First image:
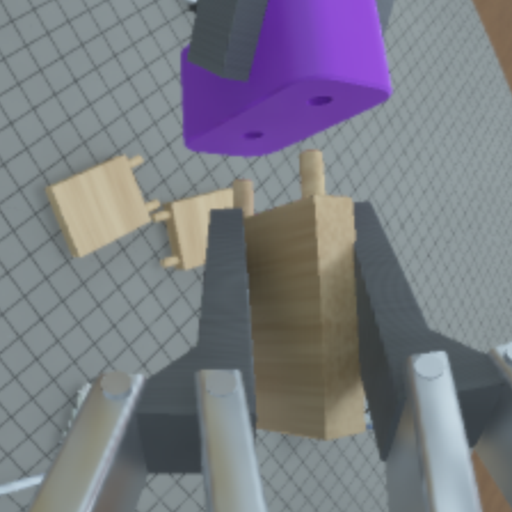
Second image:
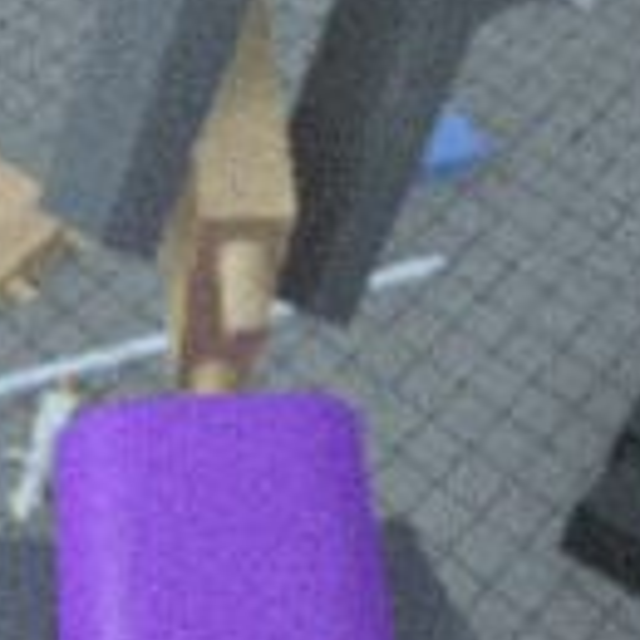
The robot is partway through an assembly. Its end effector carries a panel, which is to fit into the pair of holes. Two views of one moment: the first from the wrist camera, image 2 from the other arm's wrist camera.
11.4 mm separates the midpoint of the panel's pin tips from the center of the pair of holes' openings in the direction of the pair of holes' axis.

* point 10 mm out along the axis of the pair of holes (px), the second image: (200, 407)
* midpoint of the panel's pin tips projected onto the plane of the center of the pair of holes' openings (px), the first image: (269, 118)
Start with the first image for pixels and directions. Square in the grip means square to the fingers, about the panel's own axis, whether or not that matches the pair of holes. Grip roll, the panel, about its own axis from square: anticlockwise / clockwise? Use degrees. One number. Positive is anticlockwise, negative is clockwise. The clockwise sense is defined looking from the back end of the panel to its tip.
-31.2
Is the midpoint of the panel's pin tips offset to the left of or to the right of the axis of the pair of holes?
left
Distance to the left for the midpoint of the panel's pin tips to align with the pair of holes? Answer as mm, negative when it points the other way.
-3.3
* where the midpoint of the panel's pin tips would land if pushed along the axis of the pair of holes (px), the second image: (243, 494)
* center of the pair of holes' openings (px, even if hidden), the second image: (209, 494)
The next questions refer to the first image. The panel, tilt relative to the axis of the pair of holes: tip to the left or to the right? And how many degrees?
1.6° right
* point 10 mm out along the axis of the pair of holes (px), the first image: (288, 161)
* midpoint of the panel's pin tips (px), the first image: (273, 167)
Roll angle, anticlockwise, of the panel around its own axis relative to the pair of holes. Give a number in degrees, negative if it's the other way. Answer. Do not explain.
0.9
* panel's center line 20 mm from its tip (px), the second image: (221, 239)
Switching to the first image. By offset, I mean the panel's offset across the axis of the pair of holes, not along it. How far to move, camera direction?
1.8 mm away from the camera.
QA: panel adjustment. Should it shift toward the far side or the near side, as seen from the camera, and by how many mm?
Far side, 1.8 mm
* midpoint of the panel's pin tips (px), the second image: (233, 396)
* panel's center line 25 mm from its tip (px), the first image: (279, 280)
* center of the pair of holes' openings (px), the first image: (283, 119)
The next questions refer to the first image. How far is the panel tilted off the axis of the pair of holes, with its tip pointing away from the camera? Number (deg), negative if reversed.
1.2
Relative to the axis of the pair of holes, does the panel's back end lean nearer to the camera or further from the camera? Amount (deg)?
1.2° nearer
